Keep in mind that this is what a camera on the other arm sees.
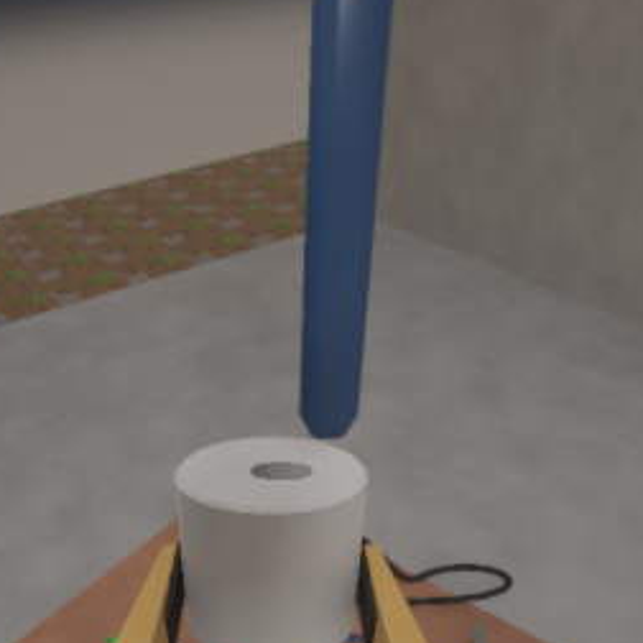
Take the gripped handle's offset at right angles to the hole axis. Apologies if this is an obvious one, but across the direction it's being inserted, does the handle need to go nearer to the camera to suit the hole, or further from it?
further

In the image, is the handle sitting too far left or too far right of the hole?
Right

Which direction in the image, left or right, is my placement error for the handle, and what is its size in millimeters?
Right, 9.0 mm
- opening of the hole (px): (281, 470)
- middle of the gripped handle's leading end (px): (327, 434)
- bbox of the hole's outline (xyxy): [250, 462, 312, 479]
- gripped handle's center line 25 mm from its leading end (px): (335, 291)
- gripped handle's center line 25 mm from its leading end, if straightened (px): (335, 291)
